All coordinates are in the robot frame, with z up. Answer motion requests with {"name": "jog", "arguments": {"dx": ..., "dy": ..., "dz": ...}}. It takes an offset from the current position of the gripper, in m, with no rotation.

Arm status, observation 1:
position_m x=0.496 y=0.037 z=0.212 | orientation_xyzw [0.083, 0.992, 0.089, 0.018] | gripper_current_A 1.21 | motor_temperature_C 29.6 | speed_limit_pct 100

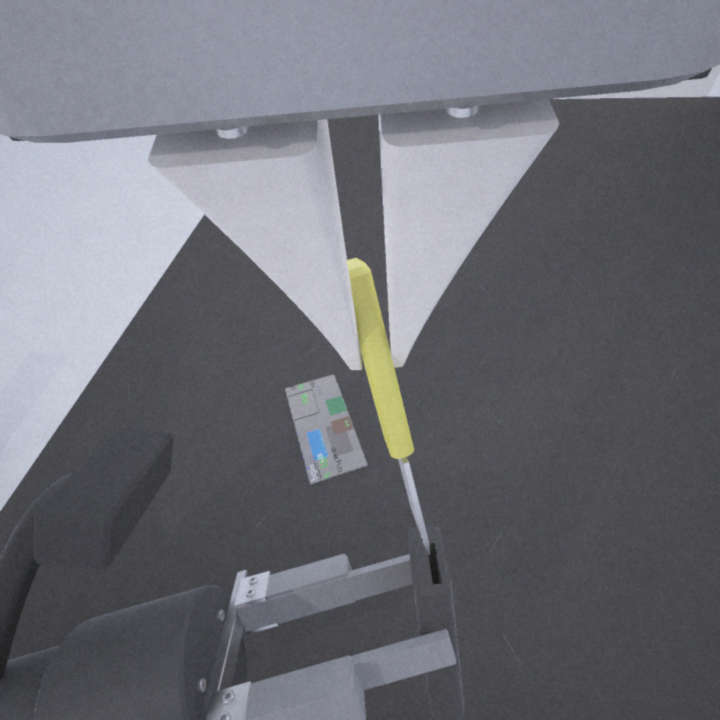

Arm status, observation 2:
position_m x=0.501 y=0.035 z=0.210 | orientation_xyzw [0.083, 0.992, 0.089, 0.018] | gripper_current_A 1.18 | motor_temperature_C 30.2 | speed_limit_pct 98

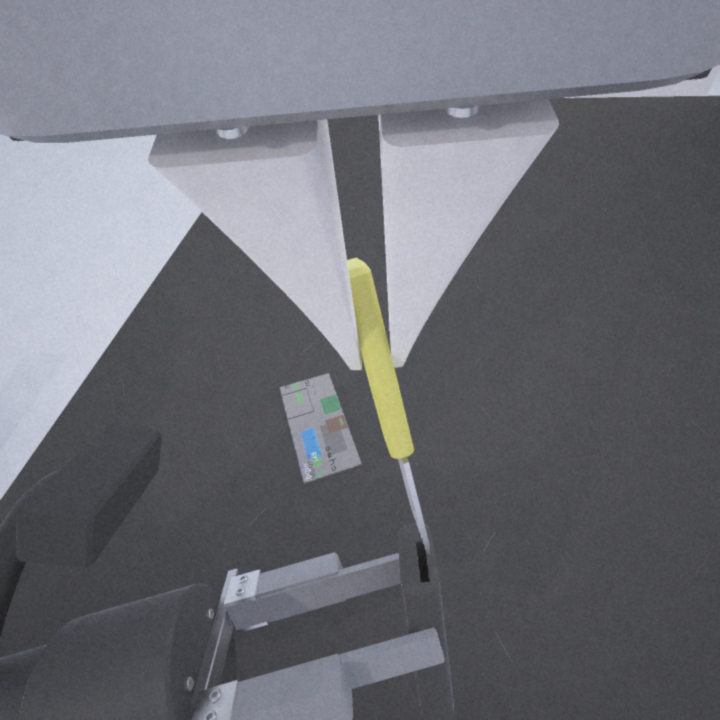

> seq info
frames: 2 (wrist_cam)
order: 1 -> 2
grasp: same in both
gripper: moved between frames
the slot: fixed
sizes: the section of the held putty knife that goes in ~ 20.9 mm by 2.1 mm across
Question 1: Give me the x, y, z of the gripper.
x=0.501 y=0.035 z=0.210
